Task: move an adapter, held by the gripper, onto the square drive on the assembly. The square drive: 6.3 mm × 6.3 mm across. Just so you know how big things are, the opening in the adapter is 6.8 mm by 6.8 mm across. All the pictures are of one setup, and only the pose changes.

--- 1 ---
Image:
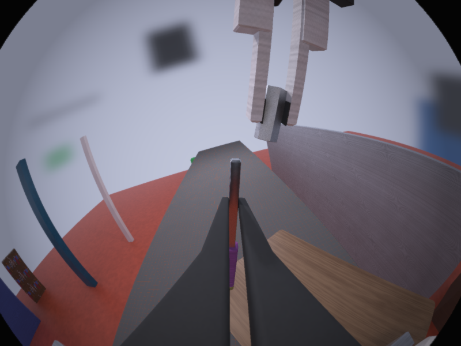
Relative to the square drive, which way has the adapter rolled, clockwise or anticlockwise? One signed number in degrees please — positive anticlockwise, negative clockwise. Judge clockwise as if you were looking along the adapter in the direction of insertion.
11
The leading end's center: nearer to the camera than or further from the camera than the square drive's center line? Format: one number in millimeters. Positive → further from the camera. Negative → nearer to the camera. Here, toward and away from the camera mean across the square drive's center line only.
6
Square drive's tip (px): [235, 159]
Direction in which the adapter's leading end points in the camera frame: [-0.16, 0.91, 0.39]
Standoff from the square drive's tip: 12 mm

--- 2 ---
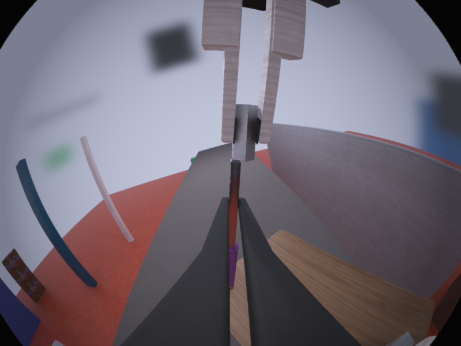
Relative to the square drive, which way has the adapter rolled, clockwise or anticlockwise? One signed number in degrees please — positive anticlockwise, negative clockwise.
7
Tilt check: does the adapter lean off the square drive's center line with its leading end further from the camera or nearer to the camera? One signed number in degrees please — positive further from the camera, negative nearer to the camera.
0
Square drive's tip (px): [235, 159]
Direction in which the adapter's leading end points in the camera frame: [-0.03, 0.92, 0.39]
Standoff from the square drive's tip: 0 mm

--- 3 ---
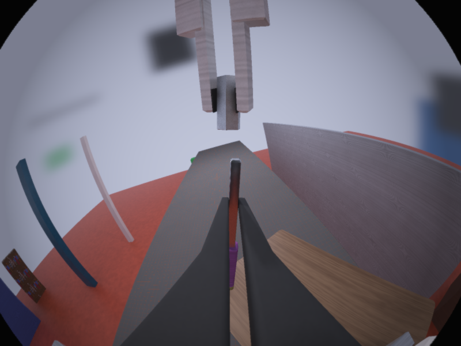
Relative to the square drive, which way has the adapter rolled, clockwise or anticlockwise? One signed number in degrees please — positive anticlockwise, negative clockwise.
-11
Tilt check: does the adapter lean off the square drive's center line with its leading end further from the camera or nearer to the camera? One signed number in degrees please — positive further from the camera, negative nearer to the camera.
-1
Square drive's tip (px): [235, 159]
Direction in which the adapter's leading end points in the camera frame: [0.00, 0.92, 0.38]
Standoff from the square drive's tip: 17 mm

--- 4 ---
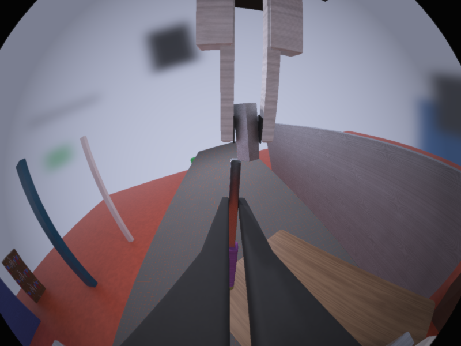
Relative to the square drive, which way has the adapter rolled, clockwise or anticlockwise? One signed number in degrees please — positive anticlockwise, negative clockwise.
0
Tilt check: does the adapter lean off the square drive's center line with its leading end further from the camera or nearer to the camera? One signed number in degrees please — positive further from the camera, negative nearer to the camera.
3
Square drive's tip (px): [235, 159]
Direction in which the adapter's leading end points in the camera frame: [0.10, 0.90, 0.43]
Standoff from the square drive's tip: 1 mm
